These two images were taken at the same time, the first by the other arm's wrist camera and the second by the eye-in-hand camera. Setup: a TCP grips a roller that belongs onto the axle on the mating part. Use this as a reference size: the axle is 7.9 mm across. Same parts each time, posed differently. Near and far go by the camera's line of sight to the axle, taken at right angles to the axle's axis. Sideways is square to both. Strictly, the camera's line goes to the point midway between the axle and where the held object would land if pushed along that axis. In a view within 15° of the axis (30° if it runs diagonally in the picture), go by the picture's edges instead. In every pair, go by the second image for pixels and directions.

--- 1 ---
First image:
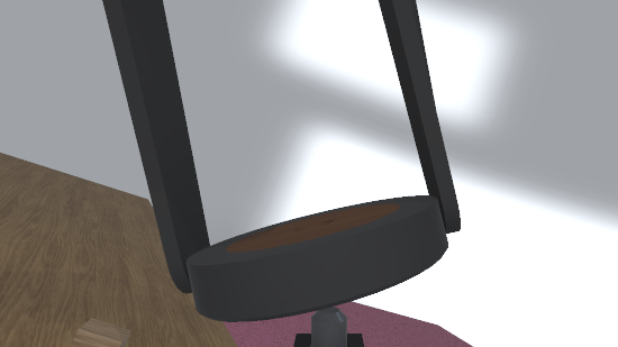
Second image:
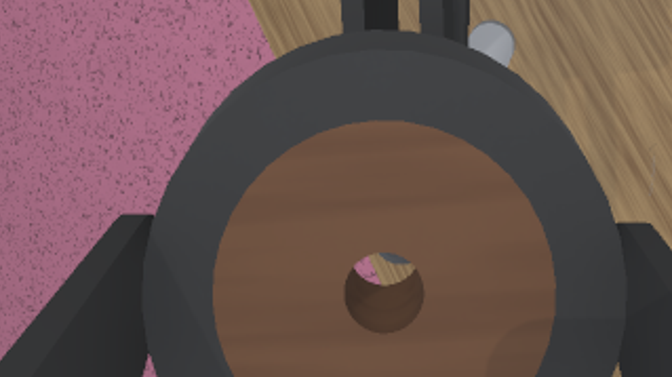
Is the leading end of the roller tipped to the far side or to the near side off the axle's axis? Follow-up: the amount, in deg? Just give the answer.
far side, 6°
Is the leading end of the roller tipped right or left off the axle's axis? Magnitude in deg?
left, 12°
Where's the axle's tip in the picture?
[395, 240]

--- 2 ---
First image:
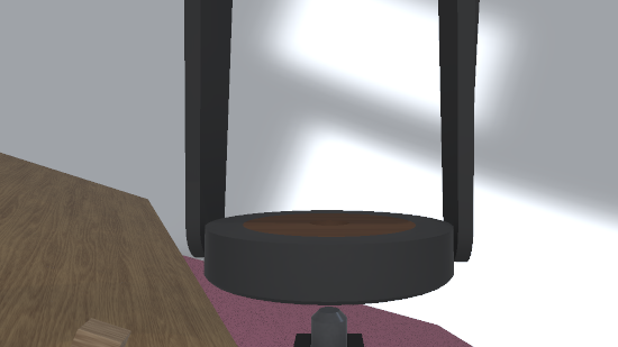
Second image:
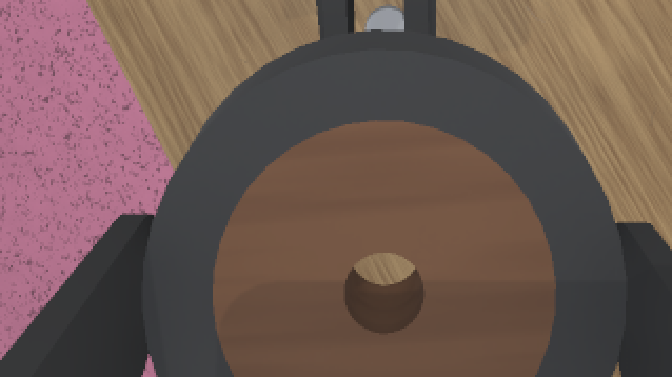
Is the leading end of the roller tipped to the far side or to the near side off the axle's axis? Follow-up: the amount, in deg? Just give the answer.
0°
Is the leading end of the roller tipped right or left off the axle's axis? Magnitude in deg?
0°
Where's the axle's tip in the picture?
[385, 215]

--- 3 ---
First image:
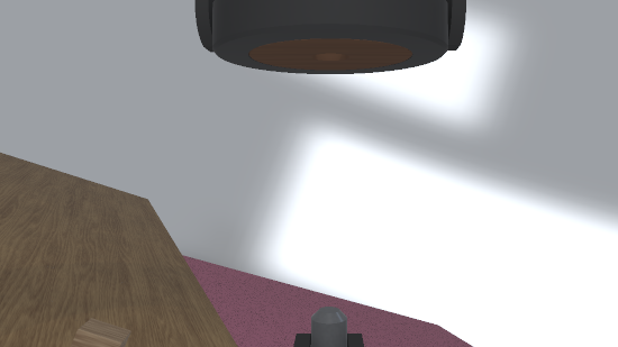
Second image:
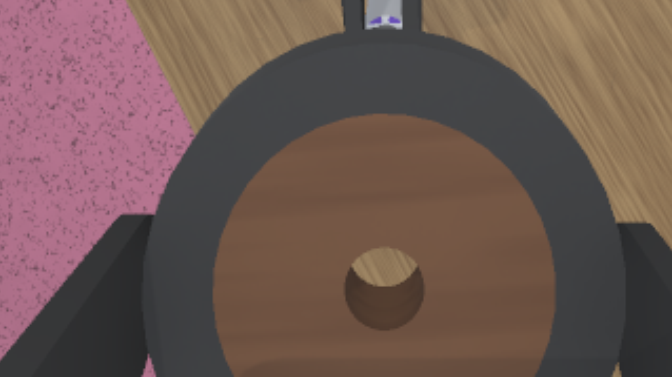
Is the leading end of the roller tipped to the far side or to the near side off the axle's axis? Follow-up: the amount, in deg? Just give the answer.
far side, 2°
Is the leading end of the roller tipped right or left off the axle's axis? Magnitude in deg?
0°
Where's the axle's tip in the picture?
[385, 93]

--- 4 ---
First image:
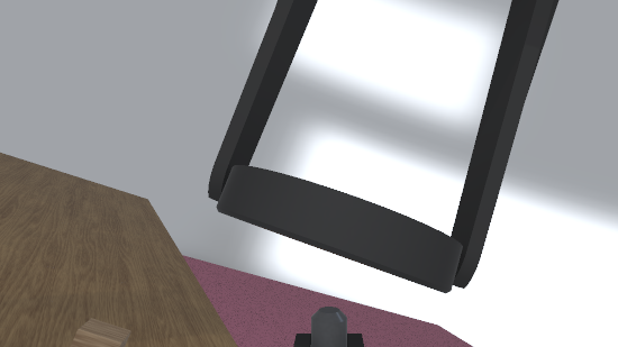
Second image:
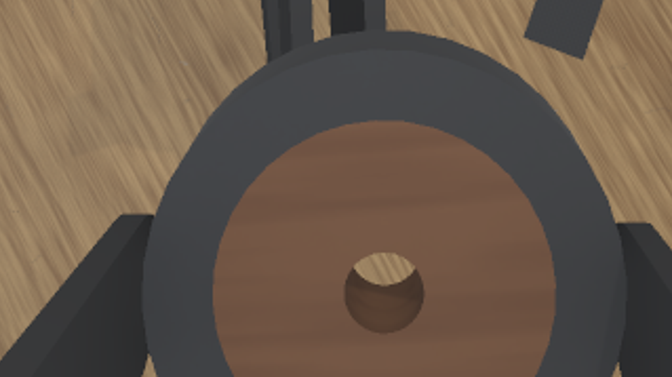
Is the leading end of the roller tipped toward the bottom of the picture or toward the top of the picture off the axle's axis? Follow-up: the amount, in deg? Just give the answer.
up, 12°
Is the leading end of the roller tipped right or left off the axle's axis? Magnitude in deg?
right, 18°
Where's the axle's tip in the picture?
[356, 222]

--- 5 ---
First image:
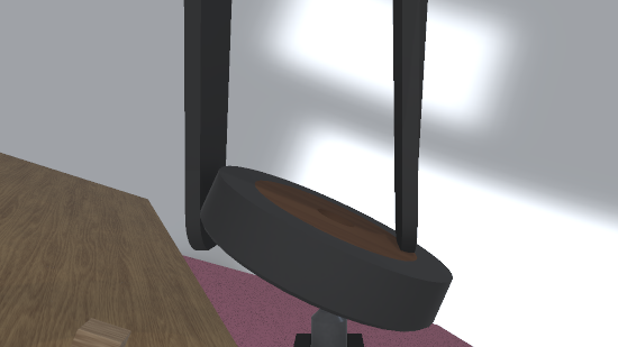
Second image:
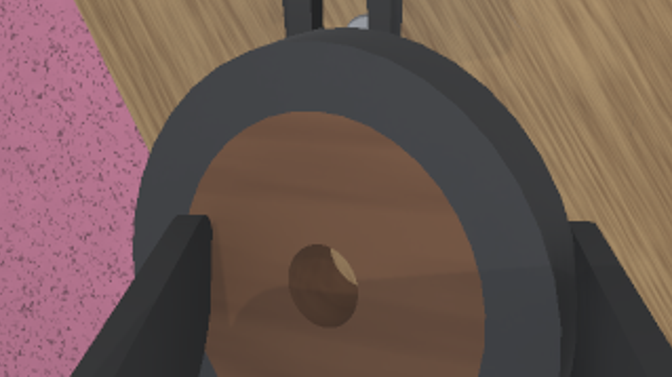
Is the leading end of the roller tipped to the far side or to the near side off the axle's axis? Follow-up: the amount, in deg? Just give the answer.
0°
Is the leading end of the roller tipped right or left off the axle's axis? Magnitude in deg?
right, 24°
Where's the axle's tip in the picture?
[345, 227]

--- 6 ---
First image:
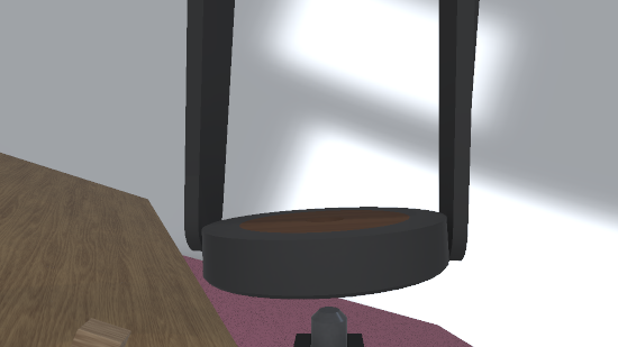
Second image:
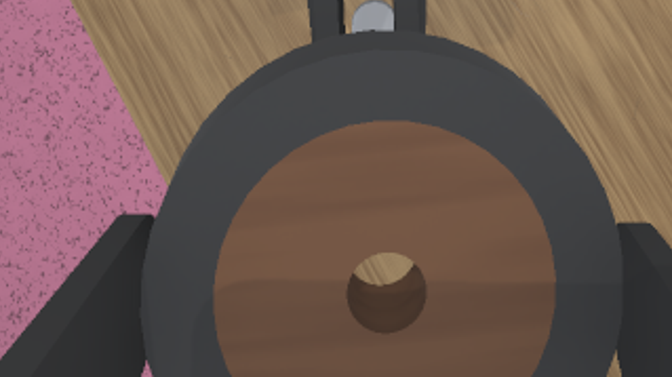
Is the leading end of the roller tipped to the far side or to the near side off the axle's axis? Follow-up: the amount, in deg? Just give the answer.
0°
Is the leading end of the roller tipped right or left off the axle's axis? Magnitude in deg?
left, 3°
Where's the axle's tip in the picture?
[376, 203]
